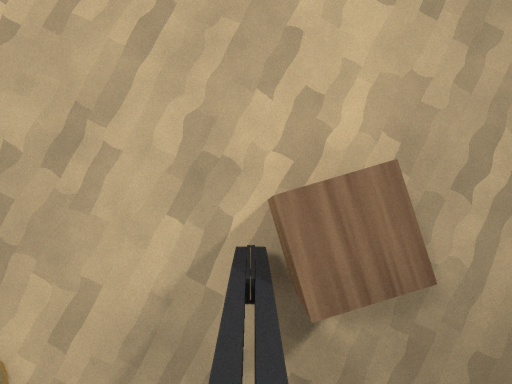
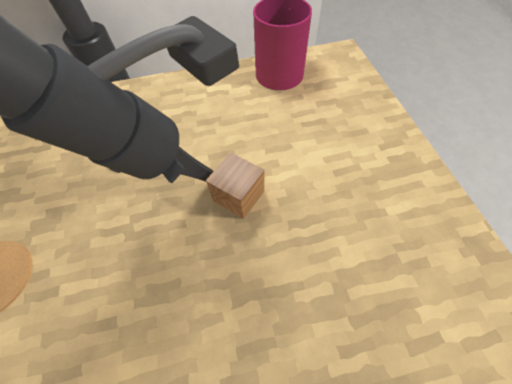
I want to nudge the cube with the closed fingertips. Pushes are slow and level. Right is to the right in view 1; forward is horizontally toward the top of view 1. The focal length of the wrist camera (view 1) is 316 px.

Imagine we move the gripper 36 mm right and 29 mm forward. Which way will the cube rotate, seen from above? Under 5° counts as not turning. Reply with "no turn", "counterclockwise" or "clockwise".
clockwise

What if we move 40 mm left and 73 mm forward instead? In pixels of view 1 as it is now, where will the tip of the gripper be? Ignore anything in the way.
(175, 119)

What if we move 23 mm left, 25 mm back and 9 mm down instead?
(208, 300)
